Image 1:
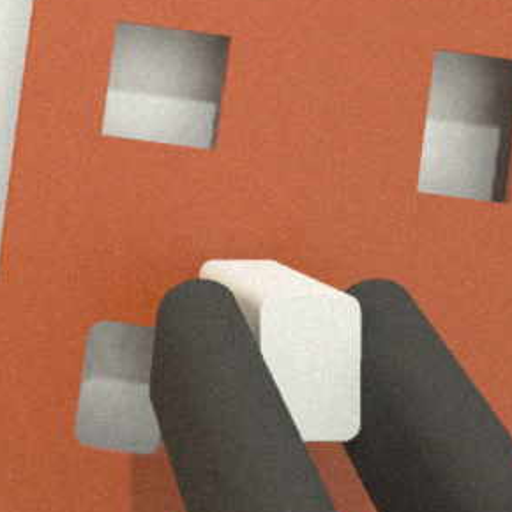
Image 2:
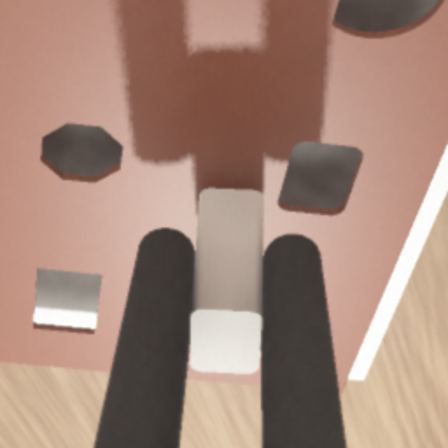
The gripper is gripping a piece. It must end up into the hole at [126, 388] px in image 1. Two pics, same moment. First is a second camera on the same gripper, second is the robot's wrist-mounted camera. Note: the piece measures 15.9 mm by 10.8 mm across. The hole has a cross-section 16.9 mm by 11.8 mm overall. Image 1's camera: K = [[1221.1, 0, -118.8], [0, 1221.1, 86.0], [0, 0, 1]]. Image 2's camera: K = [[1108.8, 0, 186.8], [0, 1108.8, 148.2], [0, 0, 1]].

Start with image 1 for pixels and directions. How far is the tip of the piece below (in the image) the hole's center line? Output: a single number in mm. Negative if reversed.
-9
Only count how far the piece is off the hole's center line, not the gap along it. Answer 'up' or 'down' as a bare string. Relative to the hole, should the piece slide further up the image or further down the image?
down
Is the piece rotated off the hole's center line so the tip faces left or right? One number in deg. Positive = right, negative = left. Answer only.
-2
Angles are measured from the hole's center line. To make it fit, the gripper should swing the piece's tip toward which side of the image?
Right
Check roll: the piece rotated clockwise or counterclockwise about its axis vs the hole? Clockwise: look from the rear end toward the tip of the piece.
Counterclockwise
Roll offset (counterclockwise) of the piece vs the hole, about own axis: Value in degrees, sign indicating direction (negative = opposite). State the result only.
8
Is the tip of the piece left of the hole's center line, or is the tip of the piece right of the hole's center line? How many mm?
Right, 15 mm
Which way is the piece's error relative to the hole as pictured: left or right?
Right
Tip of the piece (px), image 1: (241, 321)
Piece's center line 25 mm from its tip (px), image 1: (309, 366)
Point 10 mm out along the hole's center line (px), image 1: (139, 407)
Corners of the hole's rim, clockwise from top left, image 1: (89, 318), (180, 331), (163, 459), (72, 446)
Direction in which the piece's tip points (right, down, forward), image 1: [0.00, 0.00, 1.00]
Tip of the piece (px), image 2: (230, 221)
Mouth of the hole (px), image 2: (319, 179)
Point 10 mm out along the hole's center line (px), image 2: (323, 225)
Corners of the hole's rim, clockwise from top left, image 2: (295, 139), (366, 148), (342, 217), (274, 209)
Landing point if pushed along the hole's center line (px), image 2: (230, 215)
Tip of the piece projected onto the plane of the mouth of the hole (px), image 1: (238, 319)
